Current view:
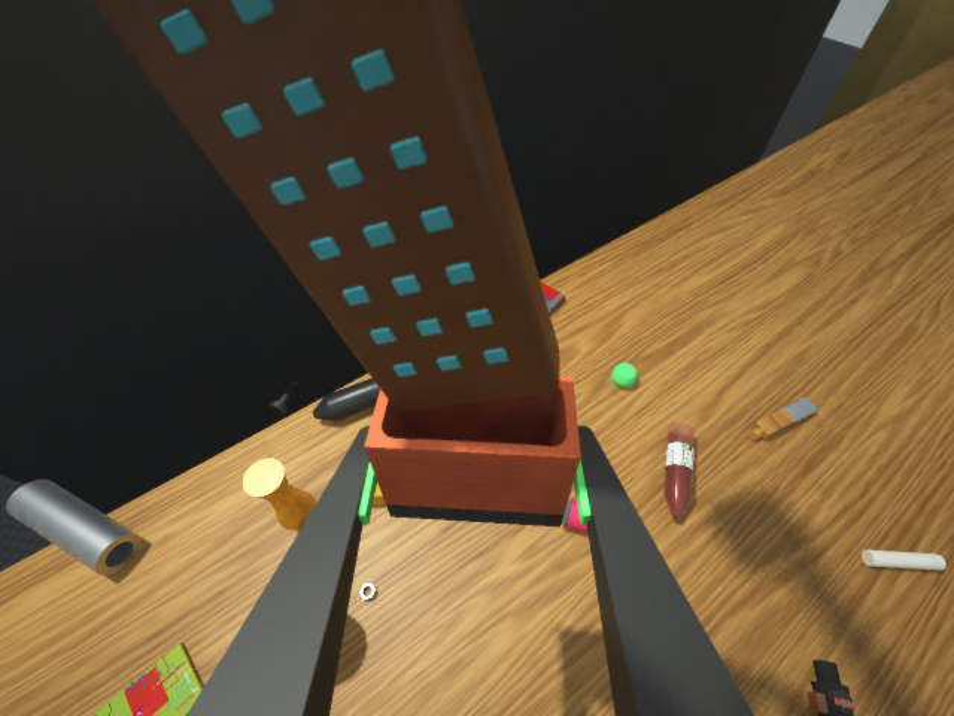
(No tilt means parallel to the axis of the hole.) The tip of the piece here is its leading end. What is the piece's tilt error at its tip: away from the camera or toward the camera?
The tip is off by 3° toward the camera.

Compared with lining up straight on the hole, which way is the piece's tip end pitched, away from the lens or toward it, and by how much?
Toward the lens, 3°

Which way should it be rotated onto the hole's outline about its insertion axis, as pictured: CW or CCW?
CCW

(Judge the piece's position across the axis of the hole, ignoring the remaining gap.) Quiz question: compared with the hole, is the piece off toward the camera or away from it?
Away from it

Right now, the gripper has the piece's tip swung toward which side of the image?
Right
